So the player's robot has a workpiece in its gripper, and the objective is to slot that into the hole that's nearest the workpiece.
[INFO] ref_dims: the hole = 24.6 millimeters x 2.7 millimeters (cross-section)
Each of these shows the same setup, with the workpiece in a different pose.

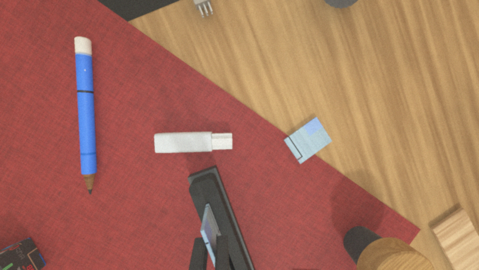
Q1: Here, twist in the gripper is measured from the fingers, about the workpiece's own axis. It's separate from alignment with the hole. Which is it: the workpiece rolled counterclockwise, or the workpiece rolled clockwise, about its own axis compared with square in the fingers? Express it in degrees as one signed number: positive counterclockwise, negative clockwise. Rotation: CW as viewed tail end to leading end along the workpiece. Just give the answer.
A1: 17

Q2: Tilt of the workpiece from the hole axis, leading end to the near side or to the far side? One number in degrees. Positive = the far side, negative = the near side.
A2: 0

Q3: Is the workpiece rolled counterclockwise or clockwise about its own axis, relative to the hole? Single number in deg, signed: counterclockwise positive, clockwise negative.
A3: 0

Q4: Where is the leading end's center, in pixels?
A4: [213, 219]

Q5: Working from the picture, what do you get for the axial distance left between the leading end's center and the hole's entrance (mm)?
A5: 0.7 mm

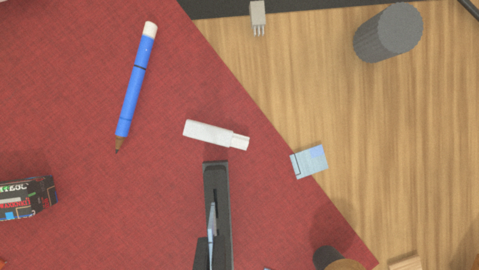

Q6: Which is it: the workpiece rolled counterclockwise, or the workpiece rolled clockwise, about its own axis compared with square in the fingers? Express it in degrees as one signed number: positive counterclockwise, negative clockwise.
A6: 0

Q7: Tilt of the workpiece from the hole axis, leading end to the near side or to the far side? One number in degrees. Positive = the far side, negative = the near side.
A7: 0

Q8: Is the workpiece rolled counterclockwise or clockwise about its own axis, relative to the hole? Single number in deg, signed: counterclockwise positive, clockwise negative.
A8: 0

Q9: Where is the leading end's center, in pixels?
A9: [214, 219]

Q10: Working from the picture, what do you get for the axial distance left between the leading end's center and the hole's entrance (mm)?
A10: 24.1 mm

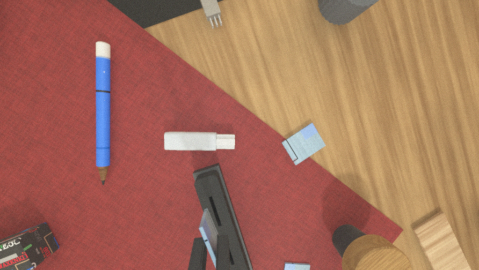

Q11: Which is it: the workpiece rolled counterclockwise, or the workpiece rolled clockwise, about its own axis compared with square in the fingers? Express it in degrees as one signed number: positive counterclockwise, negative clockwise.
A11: 20

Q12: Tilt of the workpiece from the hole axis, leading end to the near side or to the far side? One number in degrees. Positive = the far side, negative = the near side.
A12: 9

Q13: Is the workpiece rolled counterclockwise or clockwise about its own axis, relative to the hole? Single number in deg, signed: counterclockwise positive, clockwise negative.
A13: 6

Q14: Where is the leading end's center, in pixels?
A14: [212, 224]

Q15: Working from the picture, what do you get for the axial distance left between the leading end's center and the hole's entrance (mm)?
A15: 15.5 mm

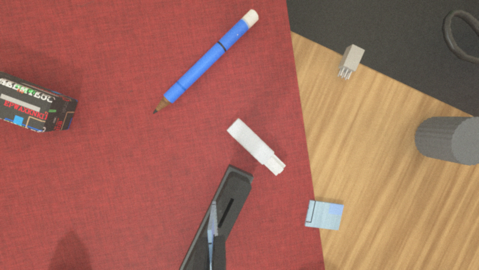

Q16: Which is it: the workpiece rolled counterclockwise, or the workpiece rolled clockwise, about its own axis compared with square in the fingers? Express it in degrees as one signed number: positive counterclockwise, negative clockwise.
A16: 0

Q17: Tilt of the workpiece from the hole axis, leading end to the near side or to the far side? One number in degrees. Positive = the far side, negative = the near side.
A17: -2

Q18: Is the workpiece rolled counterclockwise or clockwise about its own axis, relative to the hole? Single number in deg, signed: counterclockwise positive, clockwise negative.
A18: 28

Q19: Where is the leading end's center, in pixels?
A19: [215, 217]

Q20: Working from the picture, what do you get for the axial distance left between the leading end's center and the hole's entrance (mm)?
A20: 12.0 mm

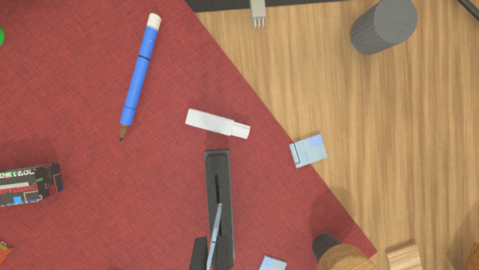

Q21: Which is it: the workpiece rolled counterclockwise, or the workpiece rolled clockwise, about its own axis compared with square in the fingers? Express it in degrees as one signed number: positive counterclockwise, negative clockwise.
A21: -16

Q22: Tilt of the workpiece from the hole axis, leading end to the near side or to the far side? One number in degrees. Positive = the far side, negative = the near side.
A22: 1

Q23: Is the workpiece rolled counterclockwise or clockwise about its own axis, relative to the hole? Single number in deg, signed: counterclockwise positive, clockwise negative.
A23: -16

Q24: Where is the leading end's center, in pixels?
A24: [216, 220]

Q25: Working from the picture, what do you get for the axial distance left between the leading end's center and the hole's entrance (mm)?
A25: 29.4 mm

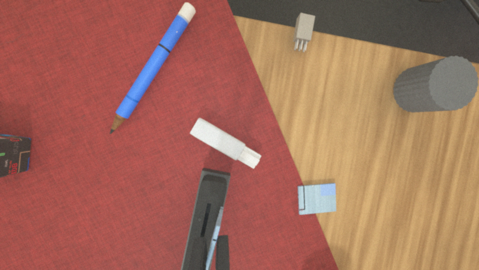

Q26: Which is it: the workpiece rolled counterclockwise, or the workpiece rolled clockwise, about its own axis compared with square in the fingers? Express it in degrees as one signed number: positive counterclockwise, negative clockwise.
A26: -19

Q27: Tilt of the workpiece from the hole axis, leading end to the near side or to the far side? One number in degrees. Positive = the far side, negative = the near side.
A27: 6

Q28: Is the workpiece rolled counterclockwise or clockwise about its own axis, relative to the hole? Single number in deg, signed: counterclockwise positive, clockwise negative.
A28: -4

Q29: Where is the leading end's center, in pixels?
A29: [217, 223]

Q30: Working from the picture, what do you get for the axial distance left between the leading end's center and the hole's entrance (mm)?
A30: 2.2 mm

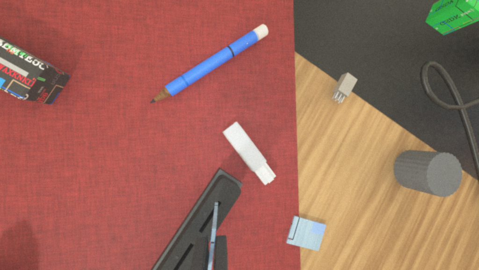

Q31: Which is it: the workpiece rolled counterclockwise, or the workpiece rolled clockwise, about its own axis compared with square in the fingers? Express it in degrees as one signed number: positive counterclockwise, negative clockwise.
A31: -10

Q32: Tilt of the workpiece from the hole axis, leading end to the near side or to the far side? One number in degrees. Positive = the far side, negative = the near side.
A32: -5

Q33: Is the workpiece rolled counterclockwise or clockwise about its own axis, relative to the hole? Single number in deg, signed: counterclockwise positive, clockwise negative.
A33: 28

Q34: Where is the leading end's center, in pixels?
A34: [214, 219]

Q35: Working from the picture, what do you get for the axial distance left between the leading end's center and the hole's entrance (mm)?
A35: 4.2 mm

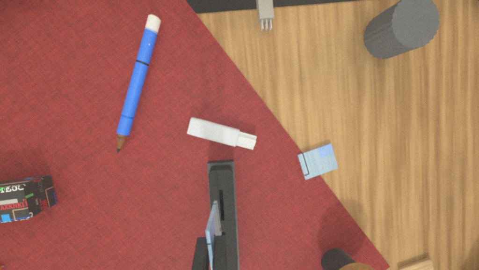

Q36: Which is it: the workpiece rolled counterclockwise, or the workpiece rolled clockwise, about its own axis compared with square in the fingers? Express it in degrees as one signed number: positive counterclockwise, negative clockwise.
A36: 4

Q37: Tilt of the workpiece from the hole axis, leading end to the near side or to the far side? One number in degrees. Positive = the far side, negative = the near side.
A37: -4

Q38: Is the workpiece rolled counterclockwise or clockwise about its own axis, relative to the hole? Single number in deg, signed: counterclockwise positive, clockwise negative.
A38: 3

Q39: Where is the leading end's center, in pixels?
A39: [217, 216]

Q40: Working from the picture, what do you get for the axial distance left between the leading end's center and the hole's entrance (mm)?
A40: 17.0 mm
